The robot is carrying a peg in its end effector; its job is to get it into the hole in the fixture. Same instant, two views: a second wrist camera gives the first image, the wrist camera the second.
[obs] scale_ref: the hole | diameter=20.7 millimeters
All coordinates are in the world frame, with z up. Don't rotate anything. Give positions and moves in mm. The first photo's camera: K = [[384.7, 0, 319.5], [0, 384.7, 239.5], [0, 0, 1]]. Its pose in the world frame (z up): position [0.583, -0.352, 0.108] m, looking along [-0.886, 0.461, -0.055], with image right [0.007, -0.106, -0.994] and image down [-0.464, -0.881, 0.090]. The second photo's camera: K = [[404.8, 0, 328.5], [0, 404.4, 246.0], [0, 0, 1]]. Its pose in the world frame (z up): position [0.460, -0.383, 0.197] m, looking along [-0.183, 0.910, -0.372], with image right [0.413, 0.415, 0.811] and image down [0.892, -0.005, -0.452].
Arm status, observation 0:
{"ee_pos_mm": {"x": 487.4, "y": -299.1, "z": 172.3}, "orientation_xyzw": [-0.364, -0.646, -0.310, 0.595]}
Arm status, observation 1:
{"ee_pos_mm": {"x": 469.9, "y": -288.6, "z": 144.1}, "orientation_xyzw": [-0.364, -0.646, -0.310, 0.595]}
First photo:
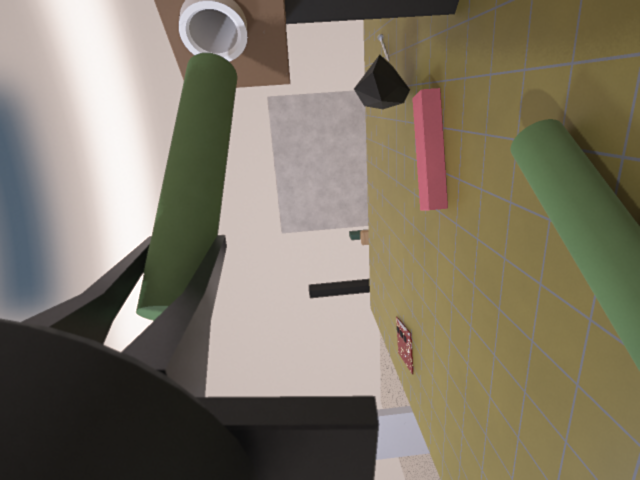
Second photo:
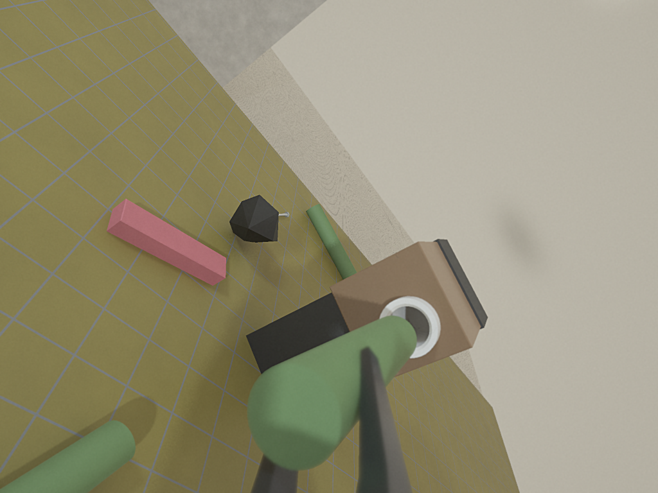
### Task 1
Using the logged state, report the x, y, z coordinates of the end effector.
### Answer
{"x": 469.9, "y": -288.6, "z": 144.1}
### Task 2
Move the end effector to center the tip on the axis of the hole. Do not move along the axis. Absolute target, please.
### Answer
{"x": 469.9, "y": -288.6, "z": 144.1}
